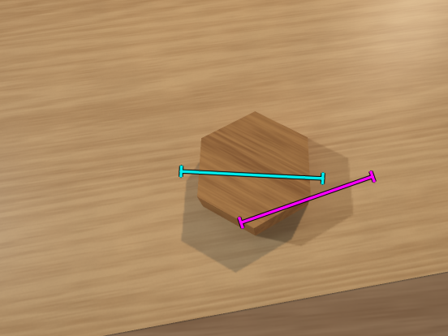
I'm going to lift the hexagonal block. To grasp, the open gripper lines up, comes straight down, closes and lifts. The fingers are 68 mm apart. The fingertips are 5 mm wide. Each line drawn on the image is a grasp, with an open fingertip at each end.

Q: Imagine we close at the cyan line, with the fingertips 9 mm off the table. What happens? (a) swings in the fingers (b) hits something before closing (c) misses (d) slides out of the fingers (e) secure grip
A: e
